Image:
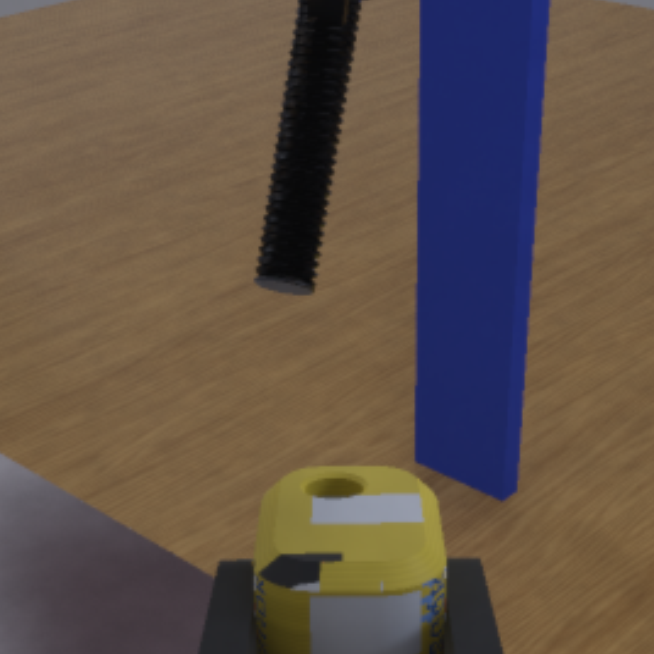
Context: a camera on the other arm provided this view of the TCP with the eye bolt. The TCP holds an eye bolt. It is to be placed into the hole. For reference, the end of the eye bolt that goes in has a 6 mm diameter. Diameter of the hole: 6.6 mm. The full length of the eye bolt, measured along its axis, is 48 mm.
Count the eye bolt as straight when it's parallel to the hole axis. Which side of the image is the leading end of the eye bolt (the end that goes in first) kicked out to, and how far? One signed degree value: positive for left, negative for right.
11°

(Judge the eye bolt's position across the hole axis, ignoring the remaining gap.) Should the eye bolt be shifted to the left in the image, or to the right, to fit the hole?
It should be shifted to the right.

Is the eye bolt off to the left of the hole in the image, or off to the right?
It's off to the left.

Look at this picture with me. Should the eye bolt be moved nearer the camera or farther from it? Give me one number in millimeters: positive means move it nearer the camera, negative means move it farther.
-13.9 mm

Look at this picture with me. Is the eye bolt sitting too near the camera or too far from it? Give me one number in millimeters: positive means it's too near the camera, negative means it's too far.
+13.9 mm

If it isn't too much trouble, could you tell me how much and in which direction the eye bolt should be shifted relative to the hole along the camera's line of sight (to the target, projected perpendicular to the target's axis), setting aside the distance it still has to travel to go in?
13.9 mm away from the camera

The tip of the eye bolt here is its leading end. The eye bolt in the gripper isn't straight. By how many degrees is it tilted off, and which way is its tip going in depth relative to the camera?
26°, tip toward the camera
